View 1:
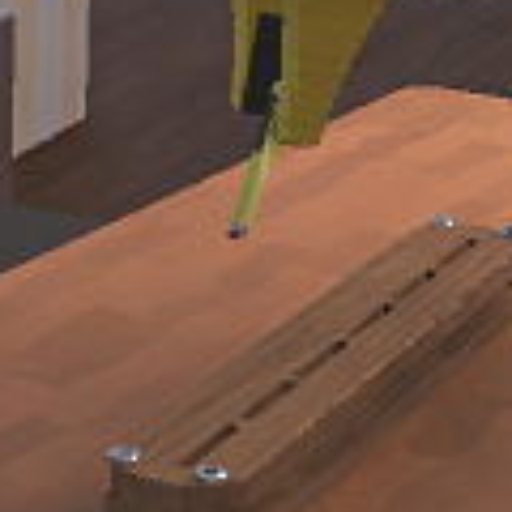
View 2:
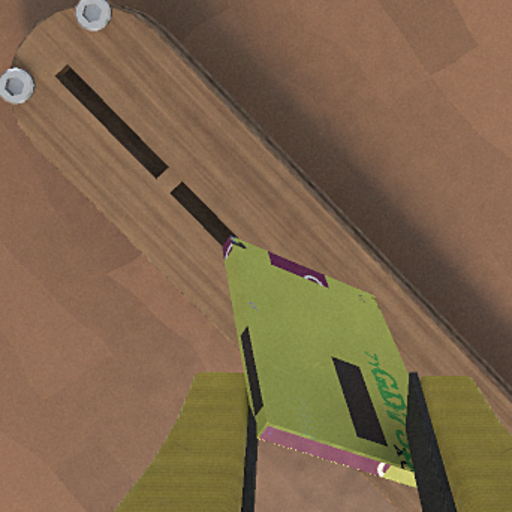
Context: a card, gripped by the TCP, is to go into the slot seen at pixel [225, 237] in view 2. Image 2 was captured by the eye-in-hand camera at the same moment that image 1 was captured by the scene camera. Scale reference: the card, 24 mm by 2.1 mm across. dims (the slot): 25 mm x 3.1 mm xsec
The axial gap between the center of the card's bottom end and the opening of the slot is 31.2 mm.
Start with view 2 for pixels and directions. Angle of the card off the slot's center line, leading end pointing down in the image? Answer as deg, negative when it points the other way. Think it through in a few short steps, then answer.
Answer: Leading end at [300, 271]
30 mm back along its center line: [356, 447]
If it were straight, that would be at [315, 364]
The difference has a component of 93.6 px down in the image
At about 9.54 px/mm, that's 93.6 / 9.54 = 9.8 mm
Its tail end leans asin(9.8 / 30) = 19° that way, so its leading end points up in the image
Answer: -19
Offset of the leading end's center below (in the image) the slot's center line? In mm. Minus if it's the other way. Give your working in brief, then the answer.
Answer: Leading end at [300, 271], slot at [225, 237]
Gap along the axis ≈ 31.2 mm
Pushed straight in, it lands at [292, 217]
Its miss has a component of 18.7 px up in the image
Scale that way ≈ 5.55 px/mm
Offset = 18.7 / 5.55 = 3.4 mm
Answer: -3.4
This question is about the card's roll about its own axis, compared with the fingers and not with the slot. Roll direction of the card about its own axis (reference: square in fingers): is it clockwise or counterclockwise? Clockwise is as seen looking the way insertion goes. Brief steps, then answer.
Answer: Across its leading end, its midline runs from [296, 277] to [304, 265]
Square in the fingers, that would run from [300, 277] to [301, 265]
So it's rolled about 31° clockwise
Answer: clockwise
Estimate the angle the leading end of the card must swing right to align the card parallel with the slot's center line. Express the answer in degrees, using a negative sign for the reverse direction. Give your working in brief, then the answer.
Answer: Leading end at [300, 271]
30 mm back along its center line: [356, 447]
If it were straight, that would be at [315, 364]
The difference has a component of 43.4 px right
At about 9.8 px/mm, that's 43.4 / 9.8 = 4.4 mm
Its tail end leans asin(4.4 / 30) = 8° that way, so its leading end points left
Answer: 8
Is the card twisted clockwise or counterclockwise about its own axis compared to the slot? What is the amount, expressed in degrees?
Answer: 16 degrees counterclockwise
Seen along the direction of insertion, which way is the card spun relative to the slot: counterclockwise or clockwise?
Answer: It's spun counterclockwise.
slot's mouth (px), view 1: [268, 400]
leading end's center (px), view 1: [237, 238]
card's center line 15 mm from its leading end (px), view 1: [258, 167]
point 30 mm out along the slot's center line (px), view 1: [275, 260]
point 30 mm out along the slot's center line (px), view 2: [214, 294]
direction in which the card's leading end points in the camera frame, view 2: [-0.20, -0.39, 0.90]
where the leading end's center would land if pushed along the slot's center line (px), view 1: [230, 381]
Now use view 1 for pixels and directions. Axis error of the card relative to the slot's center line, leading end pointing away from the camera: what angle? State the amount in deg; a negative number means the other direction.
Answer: -16
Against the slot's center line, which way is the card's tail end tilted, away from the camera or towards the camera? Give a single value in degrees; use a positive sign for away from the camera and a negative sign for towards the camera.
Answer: 16
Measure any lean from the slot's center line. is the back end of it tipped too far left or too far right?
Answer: right
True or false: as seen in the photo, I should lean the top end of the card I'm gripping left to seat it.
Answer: True
